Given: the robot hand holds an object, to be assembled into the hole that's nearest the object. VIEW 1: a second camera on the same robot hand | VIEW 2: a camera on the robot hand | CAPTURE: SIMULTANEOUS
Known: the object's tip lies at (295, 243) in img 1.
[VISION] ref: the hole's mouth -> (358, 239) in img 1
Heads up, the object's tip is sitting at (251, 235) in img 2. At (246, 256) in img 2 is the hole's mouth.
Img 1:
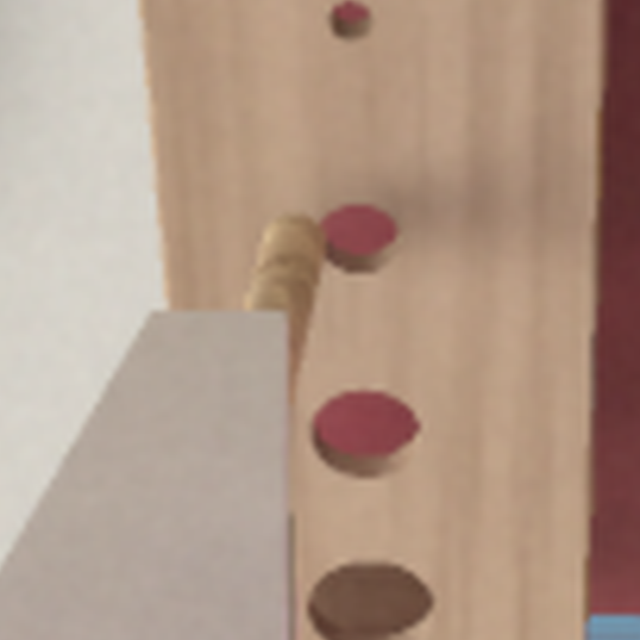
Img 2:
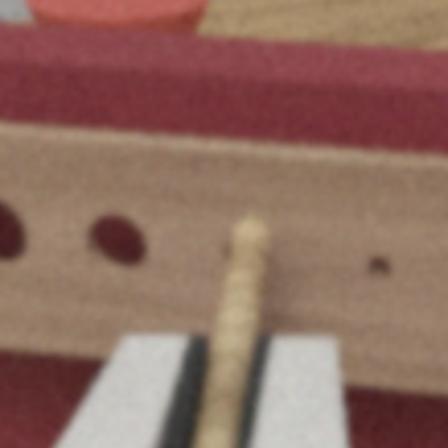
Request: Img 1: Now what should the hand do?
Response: Tilt the object's tail end 2.2° right and 11.9° away from the camera, pivoting on its leading end. Shift the object 0.0043 m right and 0.0011 m away from the camera. Then push it straight in.
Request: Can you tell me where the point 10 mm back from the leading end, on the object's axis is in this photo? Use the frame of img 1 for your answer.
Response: (282, 297)
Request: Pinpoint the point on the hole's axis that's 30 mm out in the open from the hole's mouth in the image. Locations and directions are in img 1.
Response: (335, 503)
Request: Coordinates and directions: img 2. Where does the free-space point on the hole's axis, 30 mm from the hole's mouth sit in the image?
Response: (172, 361)
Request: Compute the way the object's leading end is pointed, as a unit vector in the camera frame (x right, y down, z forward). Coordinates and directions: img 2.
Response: [-0.01, -0.46, 0.89]
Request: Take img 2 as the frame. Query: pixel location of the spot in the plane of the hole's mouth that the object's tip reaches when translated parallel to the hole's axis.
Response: (257, 226)
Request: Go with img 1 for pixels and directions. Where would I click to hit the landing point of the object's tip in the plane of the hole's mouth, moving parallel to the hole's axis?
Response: (298, 219)
